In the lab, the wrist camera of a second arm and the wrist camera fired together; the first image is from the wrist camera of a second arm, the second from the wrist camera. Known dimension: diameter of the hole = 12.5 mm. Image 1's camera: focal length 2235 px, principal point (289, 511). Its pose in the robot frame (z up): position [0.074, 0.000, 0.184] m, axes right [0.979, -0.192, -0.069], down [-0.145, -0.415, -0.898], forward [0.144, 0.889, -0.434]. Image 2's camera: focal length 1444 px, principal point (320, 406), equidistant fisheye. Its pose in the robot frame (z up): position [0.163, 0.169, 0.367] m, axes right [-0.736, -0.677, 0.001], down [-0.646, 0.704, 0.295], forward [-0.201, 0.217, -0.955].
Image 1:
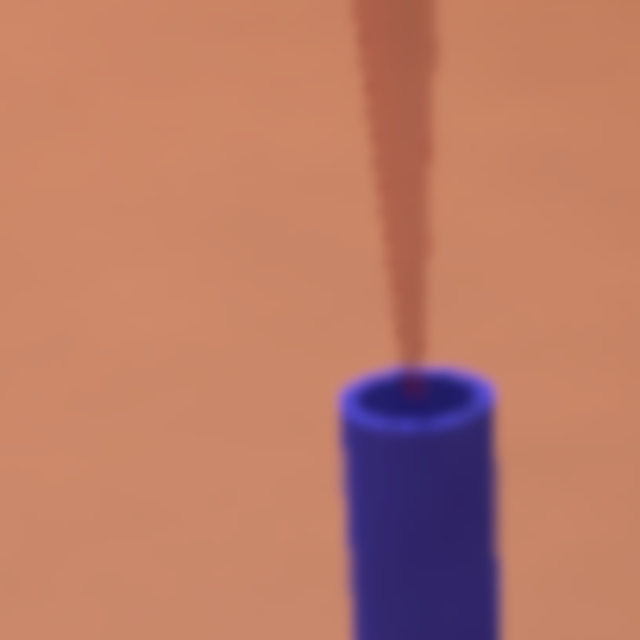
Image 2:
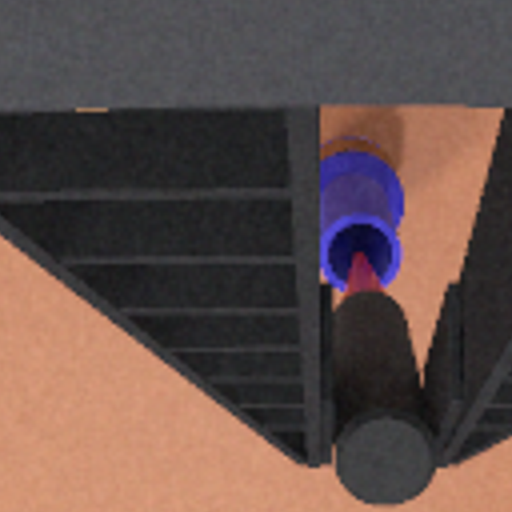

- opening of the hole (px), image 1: (416, 397)
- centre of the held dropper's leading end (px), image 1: (413, 394)
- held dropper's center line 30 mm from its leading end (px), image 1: (399, 102)
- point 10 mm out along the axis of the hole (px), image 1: (411, 303)
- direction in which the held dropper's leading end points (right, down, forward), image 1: [0.07, 0.90, 0.43]
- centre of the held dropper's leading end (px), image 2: (359, 257)
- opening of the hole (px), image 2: (360, 255)
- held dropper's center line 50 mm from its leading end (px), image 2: (367, 318)
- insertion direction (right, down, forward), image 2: [0.00, -0.30, 0.96]
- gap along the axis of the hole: 0 mm
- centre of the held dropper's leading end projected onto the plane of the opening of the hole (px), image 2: (359, 257)
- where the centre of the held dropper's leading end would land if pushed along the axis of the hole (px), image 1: (413, 395)
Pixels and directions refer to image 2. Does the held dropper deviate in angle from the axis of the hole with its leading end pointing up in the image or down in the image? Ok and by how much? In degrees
0.0°
